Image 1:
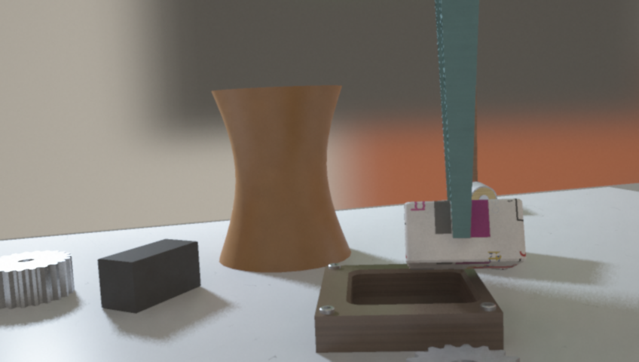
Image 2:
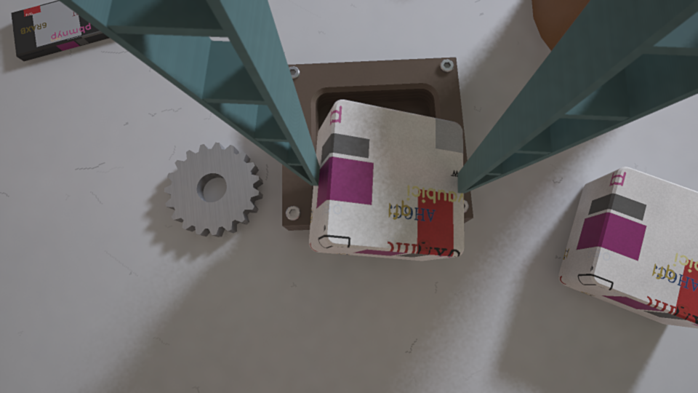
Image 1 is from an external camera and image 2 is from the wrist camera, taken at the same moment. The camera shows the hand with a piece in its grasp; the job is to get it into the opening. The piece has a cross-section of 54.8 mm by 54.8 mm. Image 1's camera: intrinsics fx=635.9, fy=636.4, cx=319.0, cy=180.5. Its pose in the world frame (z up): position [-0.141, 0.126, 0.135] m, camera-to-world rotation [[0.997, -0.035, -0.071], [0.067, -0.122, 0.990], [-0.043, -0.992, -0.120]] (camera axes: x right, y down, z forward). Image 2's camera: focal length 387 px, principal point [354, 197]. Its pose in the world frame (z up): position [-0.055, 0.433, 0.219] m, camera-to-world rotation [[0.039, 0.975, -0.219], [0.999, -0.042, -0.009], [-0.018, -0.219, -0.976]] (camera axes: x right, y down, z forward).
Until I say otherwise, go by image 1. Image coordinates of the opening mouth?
[409, 284]
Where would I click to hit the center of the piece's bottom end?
[462, 265]
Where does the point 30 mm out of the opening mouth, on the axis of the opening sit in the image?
[407, 226]
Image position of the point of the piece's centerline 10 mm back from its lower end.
[461, 245]
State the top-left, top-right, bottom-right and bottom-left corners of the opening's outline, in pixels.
[352, 270], [459, 268], [479, 301], [349, 304]
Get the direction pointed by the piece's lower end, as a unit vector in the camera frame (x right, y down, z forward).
[0.00, 0.98, -0.20]
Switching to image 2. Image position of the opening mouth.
[377, 145]
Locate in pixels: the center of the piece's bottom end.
[373, 194]
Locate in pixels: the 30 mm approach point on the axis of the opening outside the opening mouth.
[380, 119]
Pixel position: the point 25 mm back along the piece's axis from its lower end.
[396, 180]
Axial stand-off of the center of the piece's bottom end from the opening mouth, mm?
10 mm
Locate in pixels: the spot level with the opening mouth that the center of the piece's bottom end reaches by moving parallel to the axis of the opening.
[373, 199]
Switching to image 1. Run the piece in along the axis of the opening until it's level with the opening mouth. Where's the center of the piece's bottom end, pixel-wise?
[463, 285]
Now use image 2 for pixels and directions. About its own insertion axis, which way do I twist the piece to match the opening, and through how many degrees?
Counterclockwise, through 5 degrees.
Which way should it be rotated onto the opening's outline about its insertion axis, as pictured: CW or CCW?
CCW
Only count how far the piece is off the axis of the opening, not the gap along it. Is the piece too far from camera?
No
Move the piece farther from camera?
Yes
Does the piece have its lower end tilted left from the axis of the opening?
Yes
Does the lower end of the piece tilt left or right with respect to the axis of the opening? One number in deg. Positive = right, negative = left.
-18
